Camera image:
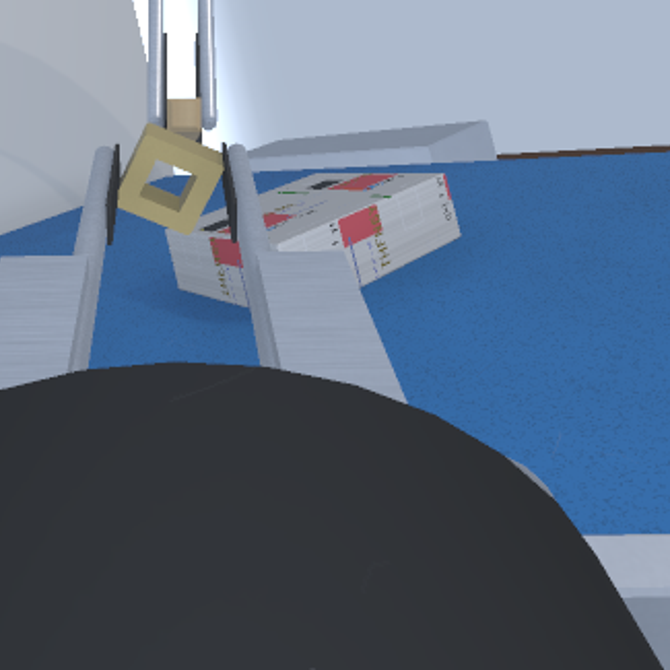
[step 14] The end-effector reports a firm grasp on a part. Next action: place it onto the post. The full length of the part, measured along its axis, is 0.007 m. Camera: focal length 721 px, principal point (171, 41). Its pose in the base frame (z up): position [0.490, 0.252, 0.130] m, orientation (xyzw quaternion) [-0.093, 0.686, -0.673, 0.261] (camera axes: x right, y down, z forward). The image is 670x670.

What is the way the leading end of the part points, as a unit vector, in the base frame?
[0.38, -0.87, 0.32]
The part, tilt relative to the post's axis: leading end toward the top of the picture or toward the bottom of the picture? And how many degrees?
28° up
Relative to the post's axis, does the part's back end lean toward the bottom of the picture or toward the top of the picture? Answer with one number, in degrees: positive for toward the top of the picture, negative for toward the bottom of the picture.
-28
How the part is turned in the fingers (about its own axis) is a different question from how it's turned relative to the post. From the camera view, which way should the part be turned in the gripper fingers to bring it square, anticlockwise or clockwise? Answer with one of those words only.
anticlockwise
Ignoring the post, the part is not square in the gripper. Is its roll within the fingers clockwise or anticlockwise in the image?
Clockwise
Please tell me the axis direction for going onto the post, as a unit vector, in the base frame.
[0.52, -0.84, -0.15]
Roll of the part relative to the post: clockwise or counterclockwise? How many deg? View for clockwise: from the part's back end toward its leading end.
24° clockwise
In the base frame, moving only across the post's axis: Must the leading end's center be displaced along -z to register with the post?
No
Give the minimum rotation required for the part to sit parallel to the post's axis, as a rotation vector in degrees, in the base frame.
[23, 13, 8]
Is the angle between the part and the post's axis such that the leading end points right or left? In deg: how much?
1° right
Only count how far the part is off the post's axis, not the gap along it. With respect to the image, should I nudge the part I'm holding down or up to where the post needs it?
up
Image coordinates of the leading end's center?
(169, 171)
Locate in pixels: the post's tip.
(183, 114)
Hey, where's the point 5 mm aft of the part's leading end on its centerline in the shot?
(168, 181)
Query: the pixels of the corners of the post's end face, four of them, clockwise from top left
(172, 102), (195, 102), (195, 126), (172, 126)
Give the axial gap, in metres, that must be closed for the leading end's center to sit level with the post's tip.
Unclear when looking along the axis: probably 0.000 to 0.011 m. A look from the side would settle it.
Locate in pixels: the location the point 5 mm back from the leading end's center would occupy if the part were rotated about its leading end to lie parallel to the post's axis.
(168, 171)
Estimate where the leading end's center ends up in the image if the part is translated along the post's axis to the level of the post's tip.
(169, 171)
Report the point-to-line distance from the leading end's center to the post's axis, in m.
0.015
